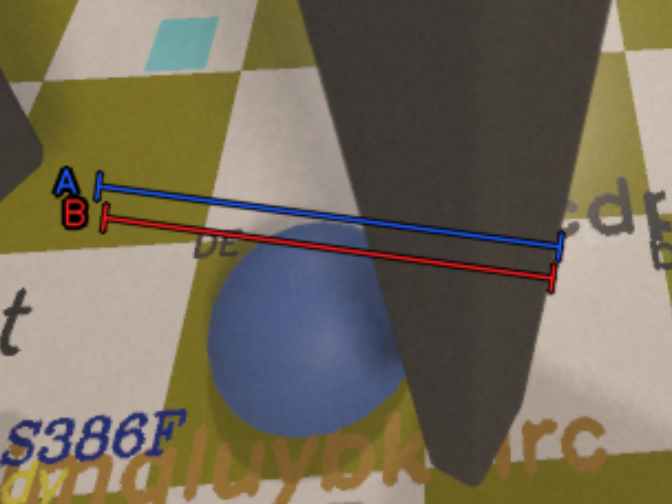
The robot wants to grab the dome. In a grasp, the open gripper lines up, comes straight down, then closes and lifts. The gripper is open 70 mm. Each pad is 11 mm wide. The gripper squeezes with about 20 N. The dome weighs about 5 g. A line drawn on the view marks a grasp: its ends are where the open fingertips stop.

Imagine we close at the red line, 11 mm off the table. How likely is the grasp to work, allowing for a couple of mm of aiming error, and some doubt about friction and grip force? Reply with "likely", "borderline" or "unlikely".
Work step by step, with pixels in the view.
Open fingertips: (104, 217) and (552, 278)
Way in: clear.
The fingers overlap it by 5 mm from their tips.
They meet a corner or a slope.
That's too steep for friction to hold.
Answer: unlikely
